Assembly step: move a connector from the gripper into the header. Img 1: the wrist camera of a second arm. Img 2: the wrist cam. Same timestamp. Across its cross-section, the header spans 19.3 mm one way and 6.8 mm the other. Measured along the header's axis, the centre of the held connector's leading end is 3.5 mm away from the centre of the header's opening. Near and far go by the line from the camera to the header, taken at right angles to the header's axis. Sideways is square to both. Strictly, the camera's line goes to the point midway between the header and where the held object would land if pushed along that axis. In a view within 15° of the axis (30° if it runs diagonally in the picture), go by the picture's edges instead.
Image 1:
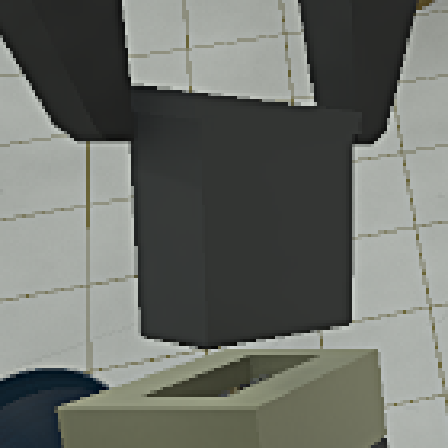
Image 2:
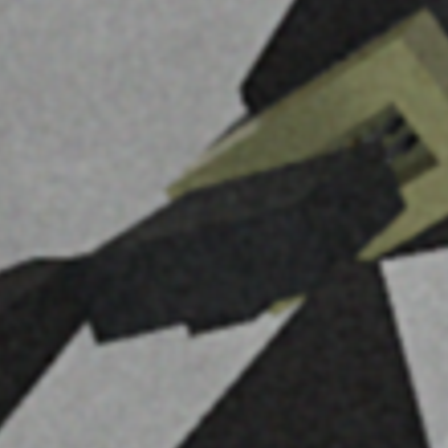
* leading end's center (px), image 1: (254, 331)
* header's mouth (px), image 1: (238, 374)
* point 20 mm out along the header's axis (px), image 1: (204, 135)
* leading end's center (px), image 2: (298, 198)
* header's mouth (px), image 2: (333, 184)
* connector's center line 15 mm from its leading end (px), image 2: (221, 256)
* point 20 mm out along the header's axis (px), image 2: (255, 283)
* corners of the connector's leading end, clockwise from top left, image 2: (188, 189), (382, 137), (409, 207), (218, 256)
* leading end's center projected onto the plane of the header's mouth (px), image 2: (311, 182)
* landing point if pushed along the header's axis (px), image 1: (260, 370)

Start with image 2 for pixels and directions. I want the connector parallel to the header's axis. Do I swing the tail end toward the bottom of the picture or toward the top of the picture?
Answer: down

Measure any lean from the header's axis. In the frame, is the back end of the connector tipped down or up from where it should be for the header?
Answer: up

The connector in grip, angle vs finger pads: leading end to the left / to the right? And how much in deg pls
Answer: right, 3.6°

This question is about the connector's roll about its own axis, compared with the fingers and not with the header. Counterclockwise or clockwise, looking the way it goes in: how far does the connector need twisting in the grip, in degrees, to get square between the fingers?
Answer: clockwise, 15.4 degrees

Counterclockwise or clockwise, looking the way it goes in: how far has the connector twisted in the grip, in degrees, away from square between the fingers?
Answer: counterclockwise, 15.4 degrees

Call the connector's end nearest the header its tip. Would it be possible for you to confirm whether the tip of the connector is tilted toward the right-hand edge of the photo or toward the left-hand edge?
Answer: It is tilted toward the right-hand edge.

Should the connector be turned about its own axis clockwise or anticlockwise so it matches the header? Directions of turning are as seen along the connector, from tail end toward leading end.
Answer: anticlockwise
